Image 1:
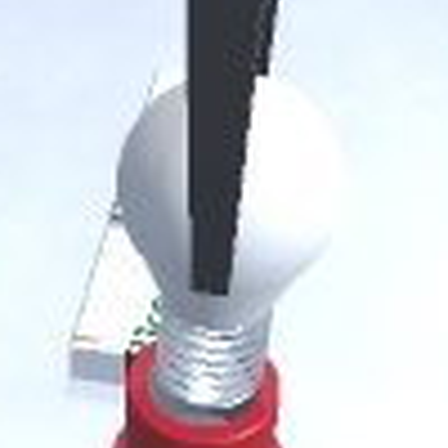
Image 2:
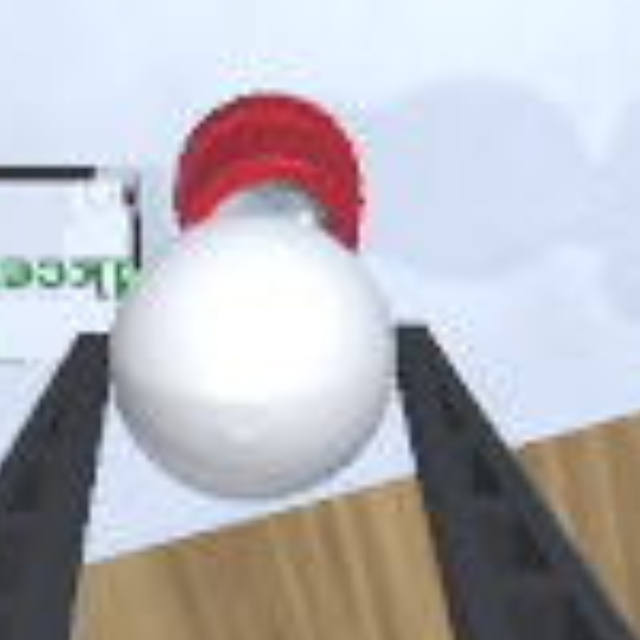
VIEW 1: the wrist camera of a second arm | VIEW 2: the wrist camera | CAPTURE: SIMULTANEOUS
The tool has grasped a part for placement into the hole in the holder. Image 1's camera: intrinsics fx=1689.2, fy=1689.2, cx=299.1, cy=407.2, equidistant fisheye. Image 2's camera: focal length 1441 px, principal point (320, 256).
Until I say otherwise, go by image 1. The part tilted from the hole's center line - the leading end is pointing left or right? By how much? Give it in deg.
Left, 1°
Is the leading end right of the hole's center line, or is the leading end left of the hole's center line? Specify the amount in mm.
Right, 1 mm
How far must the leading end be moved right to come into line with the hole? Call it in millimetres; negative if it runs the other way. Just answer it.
-1
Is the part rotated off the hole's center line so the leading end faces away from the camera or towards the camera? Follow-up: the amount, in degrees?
Towards, 2°
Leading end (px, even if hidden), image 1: (209, 371)
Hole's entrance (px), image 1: (203, 383)
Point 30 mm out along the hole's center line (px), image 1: (214, 238)
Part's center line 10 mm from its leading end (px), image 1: (214, 324)
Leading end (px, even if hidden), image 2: (264, 243)
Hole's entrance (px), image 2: (269, 242)
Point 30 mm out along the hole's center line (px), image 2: (271, 335)
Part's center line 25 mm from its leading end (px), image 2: (257, 316)
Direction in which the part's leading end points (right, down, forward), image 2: [0.00, -0.35, 0.94]
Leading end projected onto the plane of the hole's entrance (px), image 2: (264, 238)
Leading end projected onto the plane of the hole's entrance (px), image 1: (208, 380)
